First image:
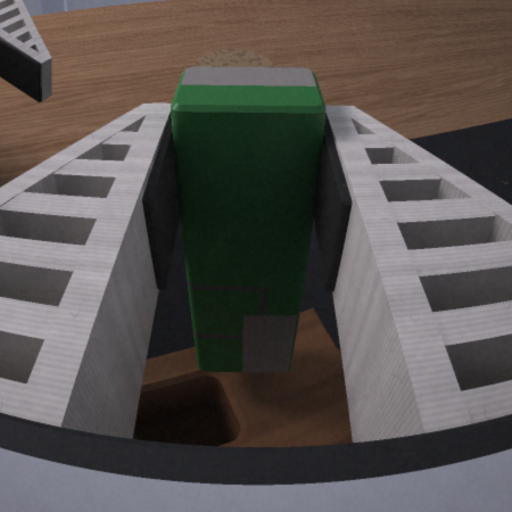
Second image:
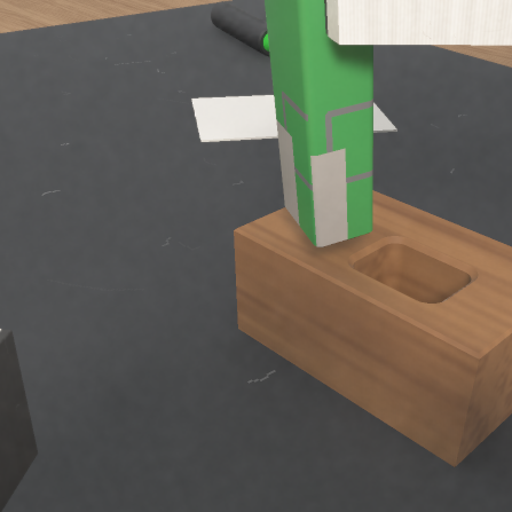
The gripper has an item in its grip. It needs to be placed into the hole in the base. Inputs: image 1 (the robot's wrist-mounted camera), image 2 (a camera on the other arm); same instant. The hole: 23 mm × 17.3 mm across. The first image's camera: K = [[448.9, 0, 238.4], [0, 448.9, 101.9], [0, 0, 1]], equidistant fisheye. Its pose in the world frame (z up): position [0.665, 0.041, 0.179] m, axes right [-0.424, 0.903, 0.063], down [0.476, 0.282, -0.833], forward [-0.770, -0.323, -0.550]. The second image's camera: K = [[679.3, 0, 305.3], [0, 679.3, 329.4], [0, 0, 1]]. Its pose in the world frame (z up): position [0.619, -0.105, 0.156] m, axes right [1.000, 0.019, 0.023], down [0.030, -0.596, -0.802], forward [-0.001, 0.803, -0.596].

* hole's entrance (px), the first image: (180, 417)
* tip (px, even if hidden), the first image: (244, 347)
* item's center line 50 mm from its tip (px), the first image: (247, 157)
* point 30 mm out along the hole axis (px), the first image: (172, 367)
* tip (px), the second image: (327, 219)
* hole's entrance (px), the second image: (412, 267)
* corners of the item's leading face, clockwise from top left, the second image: (286, 206), (336, 192), (371, 232), (318, 248)
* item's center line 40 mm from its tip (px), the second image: (318, 31)
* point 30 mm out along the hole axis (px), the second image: (430, 134)
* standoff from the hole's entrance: 8.2 mm
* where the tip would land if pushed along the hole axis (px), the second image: (326, 251)
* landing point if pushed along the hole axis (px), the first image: (242, 362)

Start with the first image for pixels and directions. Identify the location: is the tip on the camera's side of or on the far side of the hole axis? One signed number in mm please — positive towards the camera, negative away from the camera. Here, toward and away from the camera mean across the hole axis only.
-14.8

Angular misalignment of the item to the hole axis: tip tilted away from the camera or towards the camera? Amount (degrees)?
towards, 7°

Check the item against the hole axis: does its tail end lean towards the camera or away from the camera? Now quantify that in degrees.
away, 7°

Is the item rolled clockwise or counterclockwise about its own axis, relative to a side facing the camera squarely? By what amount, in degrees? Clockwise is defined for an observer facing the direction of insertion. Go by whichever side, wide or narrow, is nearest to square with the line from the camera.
0°

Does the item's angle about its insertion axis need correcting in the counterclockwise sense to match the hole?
Yes.

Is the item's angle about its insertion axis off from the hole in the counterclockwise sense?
No.

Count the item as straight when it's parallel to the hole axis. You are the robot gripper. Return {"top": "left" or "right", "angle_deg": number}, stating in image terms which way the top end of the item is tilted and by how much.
{"top": "left", "angle_deg": 4}
